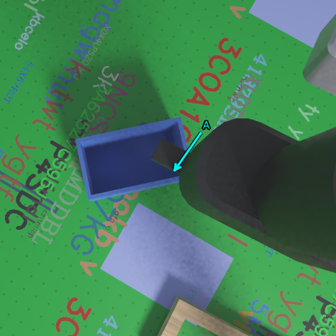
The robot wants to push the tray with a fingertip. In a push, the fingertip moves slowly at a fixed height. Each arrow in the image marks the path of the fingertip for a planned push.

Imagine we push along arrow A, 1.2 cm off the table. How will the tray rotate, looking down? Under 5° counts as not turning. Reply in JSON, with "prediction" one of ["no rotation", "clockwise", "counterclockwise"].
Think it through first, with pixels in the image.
The push goes from (200, 133) to (174, 170).
In the image, it goes mostly down.
The center of mass is at (133, 161).
The push's line passes right of the center of mass.
Pushing down, right of the center of mass, turns it clockwise.
Answer: {"prediction": "clockwise"}
